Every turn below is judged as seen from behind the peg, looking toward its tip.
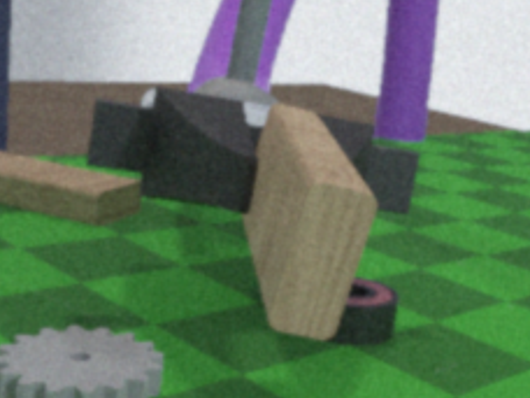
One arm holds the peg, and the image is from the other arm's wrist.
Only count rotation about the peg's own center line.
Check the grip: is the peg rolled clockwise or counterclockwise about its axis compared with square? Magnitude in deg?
Counterclockwise, 6 degrees

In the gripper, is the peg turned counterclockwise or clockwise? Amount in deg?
Counterclockwise, 6 degrees
